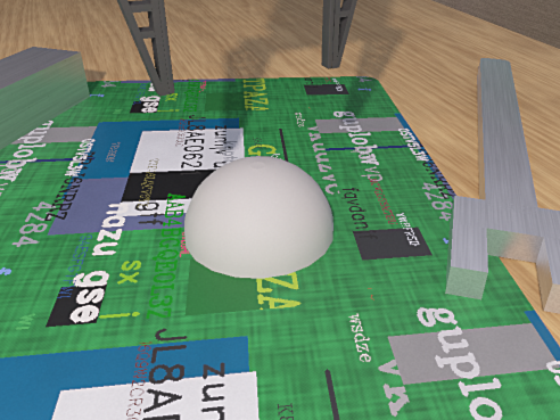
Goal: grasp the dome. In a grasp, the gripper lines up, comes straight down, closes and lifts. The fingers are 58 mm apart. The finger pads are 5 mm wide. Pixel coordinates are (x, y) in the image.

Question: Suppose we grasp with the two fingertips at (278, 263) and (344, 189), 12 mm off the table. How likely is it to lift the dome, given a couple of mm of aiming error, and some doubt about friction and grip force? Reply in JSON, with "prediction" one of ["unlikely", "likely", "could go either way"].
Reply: {"prediction": "unlikely"}
